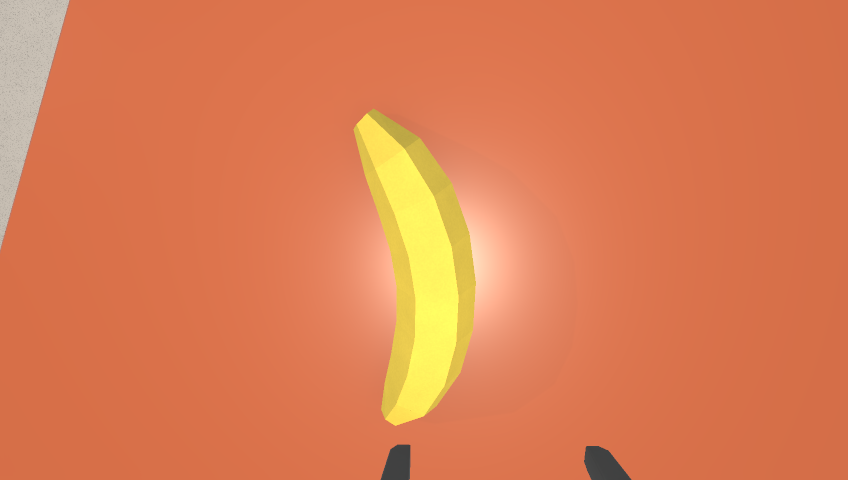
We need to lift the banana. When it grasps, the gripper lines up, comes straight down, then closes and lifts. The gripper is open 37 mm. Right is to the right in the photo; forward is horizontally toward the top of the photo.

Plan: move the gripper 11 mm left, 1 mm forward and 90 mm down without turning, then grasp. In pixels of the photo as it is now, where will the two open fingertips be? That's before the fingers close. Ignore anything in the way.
(391, 291) and (481, 292)

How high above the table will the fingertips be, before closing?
11 mm

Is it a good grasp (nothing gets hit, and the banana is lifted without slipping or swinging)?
Yes
